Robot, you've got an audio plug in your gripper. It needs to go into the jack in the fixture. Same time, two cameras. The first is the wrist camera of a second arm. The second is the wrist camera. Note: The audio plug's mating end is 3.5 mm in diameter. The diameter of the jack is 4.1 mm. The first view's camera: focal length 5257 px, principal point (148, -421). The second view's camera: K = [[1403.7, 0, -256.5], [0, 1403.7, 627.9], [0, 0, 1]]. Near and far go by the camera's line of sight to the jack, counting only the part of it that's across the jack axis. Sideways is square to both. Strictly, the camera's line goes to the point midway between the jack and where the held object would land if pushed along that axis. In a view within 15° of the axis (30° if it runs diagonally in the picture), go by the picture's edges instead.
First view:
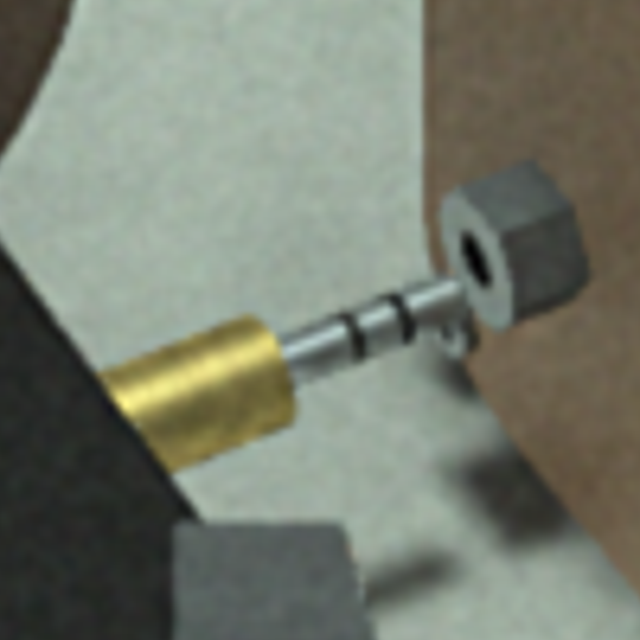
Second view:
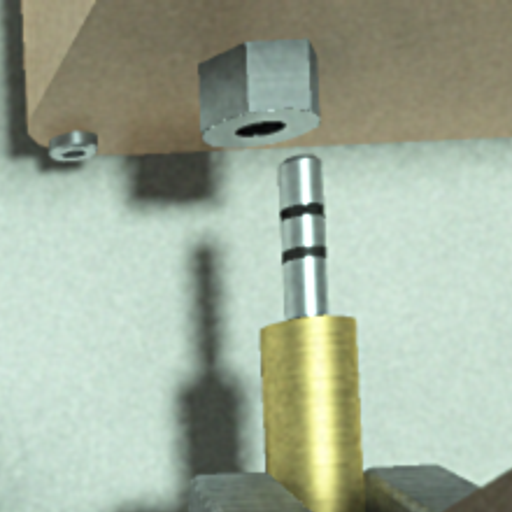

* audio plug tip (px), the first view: (459, 294)
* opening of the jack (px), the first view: (476, 260)
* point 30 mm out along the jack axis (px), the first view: (63, 424)
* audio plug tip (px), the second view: (299, 159)
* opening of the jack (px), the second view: (260, 128)
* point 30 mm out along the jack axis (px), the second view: (274, 482)
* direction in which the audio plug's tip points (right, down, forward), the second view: [-0.05, -1.00, -0.01]
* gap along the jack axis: 3 mm
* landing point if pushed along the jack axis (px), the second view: (298, 123)
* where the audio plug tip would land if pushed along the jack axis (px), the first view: (499, 278)

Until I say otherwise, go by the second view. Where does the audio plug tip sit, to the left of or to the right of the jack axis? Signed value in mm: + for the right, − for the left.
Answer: +3

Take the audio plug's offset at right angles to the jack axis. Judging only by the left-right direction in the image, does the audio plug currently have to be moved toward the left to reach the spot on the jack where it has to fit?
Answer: Yes

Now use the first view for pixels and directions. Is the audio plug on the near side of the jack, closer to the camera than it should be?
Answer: Yes
